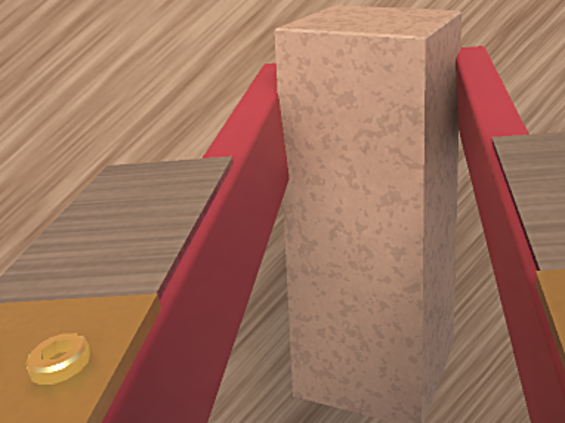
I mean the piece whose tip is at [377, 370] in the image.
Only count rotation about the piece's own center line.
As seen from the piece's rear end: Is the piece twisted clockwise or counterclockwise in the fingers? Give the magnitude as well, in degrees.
18° clockwise
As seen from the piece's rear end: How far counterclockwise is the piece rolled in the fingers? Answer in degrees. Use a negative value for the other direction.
-18
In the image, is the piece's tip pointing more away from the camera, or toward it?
Away
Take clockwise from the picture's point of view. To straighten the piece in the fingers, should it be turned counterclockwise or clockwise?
Counterclockwise
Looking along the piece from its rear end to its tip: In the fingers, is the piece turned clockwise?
Yes
